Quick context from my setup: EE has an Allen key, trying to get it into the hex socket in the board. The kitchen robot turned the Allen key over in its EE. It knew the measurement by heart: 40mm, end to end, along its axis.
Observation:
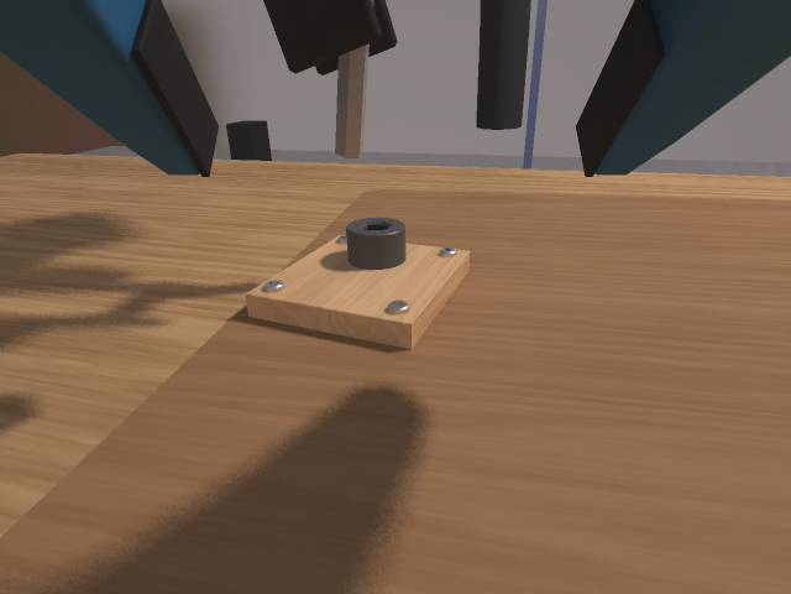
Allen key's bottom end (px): [348, 155]
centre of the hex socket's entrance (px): [375, 225]
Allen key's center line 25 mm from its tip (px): [353, 57]
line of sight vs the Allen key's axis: 76 degrees
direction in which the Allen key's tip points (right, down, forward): [-0.10, 0.87, 0.49]
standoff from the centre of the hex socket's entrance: 20.4 mm
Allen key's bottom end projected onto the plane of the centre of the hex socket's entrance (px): [353, 225]
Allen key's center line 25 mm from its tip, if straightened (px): [343, 56]
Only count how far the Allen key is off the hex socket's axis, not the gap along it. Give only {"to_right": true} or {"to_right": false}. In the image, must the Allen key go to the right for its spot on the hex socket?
{"to_right": true}
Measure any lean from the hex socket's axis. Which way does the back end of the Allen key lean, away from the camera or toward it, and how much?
Toward the camera, 4 degrees.
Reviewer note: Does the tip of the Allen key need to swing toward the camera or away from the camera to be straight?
The tip needs to swing 4° toward the camera.
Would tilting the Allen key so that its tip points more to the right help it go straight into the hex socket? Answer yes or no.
yes
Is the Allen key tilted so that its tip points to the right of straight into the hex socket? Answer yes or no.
no
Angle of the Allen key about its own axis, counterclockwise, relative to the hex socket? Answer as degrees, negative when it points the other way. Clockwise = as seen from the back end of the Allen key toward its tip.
+13
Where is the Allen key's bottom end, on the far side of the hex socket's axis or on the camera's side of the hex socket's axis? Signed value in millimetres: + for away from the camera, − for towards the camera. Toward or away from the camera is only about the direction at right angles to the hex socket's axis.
+1.1
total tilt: 8 degrees
